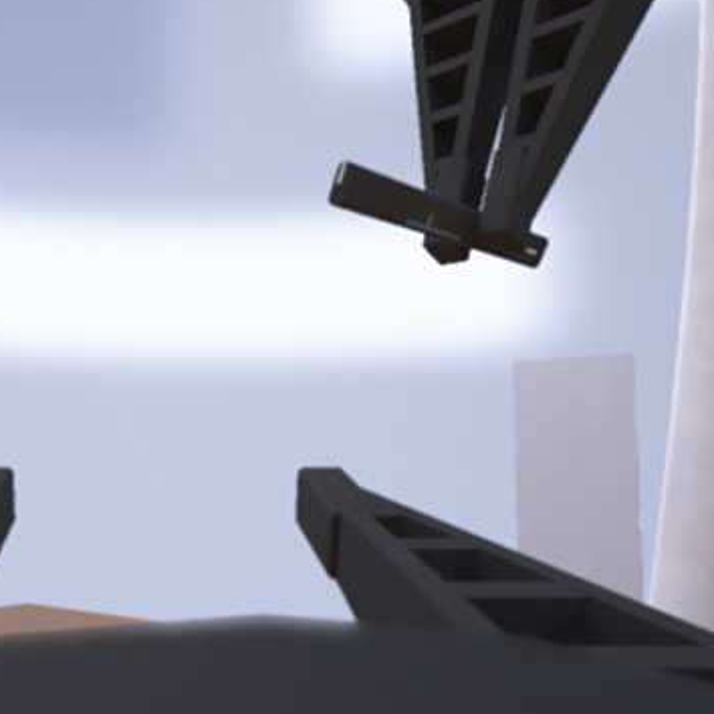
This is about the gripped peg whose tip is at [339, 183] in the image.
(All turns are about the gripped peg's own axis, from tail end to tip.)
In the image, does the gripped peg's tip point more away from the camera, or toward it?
toward
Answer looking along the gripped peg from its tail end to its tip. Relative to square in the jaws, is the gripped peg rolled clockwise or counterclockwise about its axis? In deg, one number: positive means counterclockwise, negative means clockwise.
+22
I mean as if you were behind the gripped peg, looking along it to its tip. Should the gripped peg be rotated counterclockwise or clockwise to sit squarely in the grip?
clockwise
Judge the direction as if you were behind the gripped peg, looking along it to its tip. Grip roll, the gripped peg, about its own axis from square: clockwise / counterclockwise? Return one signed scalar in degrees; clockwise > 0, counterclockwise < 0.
-22
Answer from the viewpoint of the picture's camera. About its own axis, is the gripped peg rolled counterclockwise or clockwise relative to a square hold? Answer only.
clockwise
